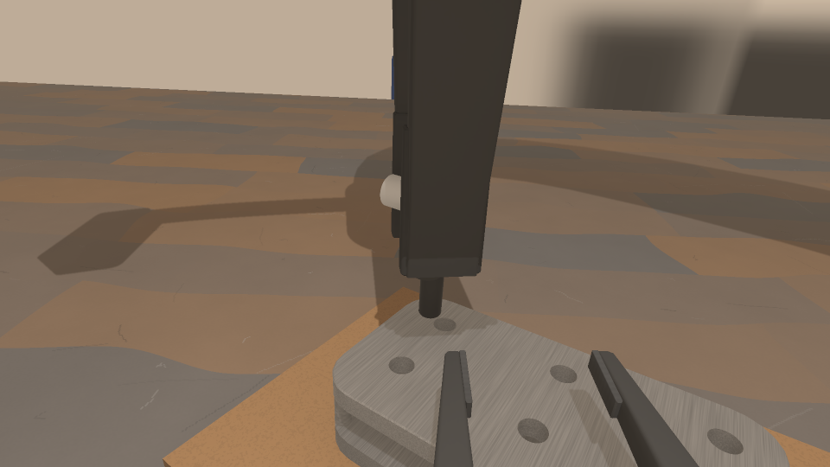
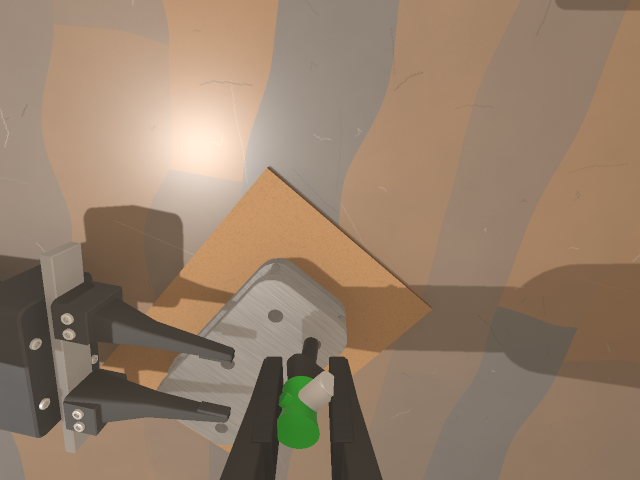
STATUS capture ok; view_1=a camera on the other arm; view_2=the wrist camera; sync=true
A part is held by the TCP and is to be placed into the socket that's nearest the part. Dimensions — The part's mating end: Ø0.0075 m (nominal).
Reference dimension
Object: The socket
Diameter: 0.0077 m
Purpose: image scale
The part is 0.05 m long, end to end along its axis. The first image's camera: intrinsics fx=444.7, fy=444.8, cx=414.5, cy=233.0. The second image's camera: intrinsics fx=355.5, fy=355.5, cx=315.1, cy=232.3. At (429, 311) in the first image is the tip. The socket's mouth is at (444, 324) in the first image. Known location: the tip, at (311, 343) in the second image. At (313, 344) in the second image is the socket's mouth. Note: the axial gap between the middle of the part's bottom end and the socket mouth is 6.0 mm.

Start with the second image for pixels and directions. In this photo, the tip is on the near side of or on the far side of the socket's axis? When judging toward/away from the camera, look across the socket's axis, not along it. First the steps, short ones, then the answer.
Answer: The second image: tip at (311, 343), socket at (313, 344)
The first image: tip at (429, 311), socket at (444, 324)
Let g be the gap along the axis, d the offset away from the second image's camera, and s the offset to the right in the second image
s ≈ -1.2 mm
In the second image it looks -0.6 mm out along the axis: 0.62 g + 0.78 d = -0.6
In the first image it looks -5.3 mm across the axis (right is positive): 0.98 d - 0.18 s = -5.3
Solving: g = 6.1 mm, d = -5.6 mm
Final answer: Near side
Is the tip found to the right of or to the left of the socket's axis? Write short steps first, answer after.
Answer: Tip at (311, 343), socket at (313, 344)
Gap along the axis ≈ 6.0 mm
Pushed straight in, it lands at (311, 335)
Its miss has a component of 2.3 px left
Scale that way ≈ 1.96 px/mm
Offset = 2.3 / 1.96 = 1.2 mm
Final answer: Left
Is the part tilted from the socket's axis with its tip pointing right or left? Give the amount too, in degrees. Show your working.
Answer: Tip at (311, 343)
30 mm back along its center line: (303, 389)
If it were straight, that would be at (307, 390)
The difference has a component of 4.4 px left
At about 2.42 px/mm, that's 4.4 / 2.42 = 1.8 mm
Its back end leans asin(1.8 / 30) = 3° that way, so its tip points right
Final answer: 3° right
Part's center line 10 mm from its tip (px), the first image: (431, 286)
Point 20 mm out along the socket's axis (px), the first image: (449, 273)
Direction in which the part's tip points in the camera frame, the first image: [-0.04, 0.88, 0.46]
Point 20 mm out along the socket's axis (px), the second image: (311, 372)
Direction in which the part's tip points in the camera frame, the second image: [0.10, -0.35, 0.93]
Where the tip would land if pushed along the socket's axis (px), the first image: (428, 326)
